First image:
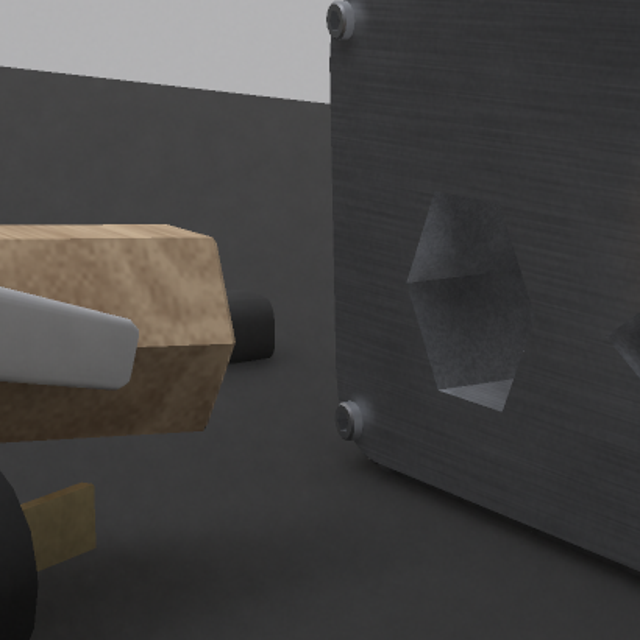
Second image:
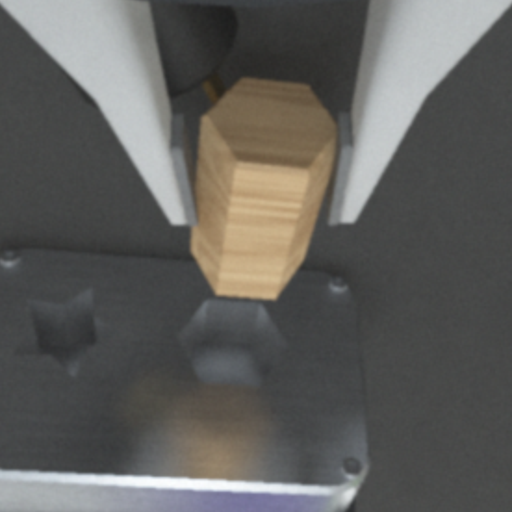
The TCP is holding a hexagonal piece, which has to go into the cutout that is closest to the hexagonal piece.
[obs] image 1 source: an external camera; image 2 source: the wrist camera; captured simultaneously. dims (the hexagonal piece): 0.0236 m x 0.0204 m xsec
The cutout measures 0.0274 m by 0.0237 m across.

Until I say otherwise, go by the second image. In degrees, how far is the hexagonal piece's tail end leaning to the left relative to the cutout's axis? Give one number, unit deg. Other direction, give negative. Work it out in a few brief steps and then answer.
Leading end at (247, 256)
30 mm back along its center line: (265, 162)
If it were straight, that would be at (264, 152)
The difference has a component of 2.6 px to the right
At about 5.67 px/mm, that's 2.6 / 5.67 = 0.5 mm
Its tail end leans asin(0.5 / 30) = 1° that way, so its leading end points to the left
Answer: -1

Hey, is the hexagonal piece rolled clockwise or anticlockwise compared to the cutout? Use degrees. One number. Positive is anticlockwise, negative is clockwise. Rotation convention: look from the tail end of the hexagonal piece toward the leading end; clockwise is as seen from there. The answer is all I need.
0

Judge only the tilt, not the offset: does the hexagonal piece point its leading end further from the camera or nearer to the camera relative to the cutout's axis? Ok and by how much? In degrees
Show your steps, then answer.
If it were straight, the hexagonal piece would be seen about 39° from end-on
It's seen about 34° from end-on
Its tail end leans 39 - 34 = 5° nearer to the camera, so its leading end points further from the camera
Answer: Further, 5°

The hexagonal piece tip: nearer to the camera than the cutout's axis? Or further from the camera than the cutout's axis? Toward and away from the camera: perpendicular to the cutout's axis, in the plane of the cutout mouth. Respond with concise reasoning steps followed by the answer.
The second image: leading end at (247, 256), cutout at (232, 340)
The first image: leading end at (190, 325), cutout at (467, 299)
Let g be the gap along the axis, d the offset away from the second image's camera, and s the offset to the right in the second image
s ≈ 0.1 mm
In the second image it looks 17.8 mm out along the axis: 0.53 g + 0.85 d = 17.8
In the first image it looks 29.7 mm out along the axis: 0.85 g + 0.17 d + 0.5 s = 29.7
Solving: g = 35.1 mm, d = -0.9 mm
Answer: Nearer
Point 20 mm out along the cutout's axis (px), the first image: (314, 318)
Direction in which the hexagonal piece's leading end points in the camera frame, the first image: [0.87, 0.01, 0.50]
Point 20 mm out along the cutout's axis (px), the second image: (240, 294)
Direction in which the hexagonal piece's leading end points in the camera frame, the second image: [-0.14, 0.56, 0.81]
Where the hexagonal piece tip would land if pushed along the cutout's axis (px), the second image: (232, 344)
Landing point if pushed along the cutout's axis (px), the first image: (467, 291)
